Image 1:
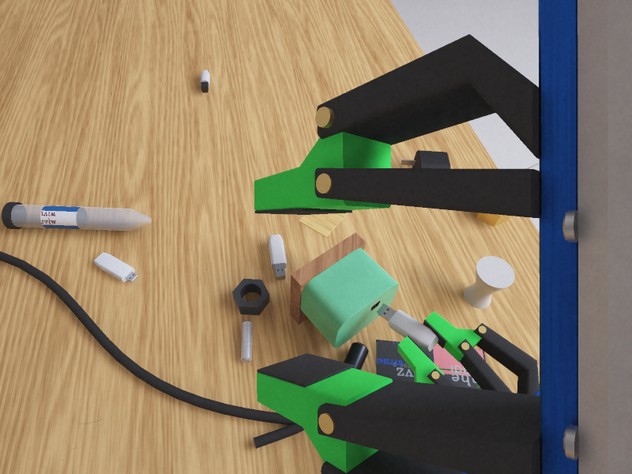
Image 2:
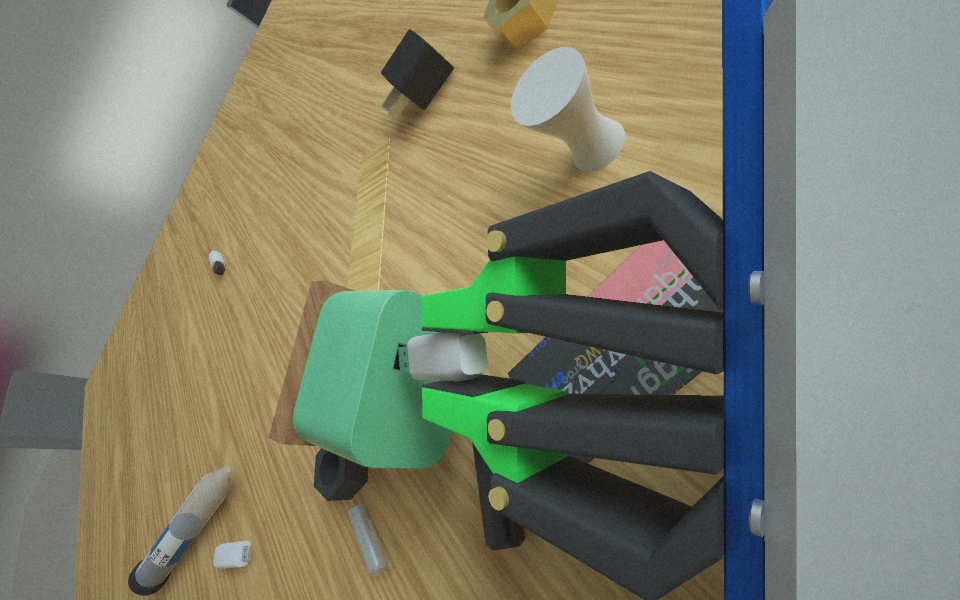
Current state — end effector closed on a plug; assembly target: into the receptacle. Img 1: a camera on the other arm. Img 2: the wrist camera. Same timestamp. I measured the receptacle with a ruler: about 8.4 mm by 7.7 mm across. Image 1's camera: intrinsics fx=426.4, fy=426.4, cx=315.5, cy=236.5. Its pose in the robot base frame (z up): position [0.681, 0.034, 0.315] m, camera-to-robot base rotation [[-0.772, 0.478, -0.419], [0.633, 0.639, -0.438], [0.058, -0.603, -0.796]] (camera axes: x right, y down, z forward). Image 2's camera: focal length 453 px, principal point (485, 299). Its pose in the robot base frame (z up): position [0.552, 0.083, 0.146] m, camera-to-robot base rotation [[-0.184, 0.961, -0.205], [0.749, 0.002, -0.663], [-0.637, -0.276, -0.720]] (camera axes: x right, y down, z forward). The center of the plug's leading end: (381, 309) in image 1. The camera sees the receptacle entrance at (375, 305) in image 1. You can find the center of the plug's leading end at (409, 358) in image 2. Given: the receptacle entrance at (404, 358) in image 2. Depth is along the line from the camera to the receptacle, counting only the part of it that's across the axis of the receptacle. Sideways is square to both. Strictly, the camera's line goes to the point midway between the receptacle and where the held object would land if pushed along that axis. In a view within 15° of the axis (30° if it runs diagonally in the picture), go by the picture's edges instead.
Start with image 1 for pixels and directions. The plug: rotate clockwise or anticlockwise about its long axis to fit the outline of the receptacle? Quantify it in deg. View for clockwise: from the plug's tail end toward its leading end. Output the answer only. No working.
17 degrees clockwise
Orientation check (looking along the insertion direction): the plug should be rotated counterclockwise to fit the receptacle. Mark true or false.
False
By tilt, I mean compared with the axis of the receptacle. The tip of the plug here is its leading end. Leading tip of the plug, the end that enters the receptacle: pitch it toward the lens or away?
Toward the lens
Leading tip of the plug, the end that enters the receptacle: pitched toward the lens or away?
Away
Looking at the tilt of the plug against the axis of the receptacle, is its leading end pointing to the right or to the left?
left
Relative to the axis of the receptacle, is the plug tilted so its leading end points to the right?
no
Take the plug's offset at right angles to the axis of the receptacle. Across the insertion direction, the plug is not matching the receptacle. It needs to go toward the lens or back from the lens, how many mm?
Back from the lens, 2.4 mm.
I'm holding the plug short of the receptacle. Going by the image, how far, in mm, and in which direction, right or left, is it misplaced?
1.2 mm, right
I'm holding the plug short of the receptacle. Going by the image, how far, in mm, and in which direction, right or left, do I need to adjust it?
1.2 mm, left
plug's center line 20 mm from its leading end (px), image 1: (403, 324)
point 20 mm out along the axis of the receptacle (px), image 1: (395, 326)
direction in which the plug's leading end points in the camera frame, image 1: [-0.66, -0.38, 0.65]
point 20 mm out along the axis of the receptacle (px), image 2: (444, 363)
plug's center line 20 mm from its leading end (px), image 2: (434, 356)
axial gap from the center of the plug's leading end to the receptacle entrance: 5.6 mm
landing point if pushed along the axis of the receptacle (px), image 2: (398, 356)
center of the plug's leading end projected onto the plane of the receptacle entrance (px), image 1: (375, 304)
